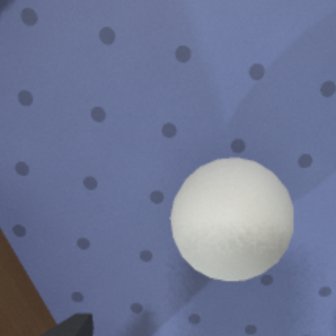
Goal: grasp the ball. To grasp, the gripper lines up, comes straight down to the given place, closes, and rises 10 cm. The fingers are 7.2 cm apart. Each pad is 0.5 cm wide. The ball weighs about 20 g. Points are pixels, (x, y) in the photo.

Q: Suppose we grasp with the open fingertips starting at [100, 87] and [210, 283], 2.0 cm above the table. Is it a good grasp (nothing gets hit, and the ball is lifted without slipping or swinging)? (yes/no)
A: no
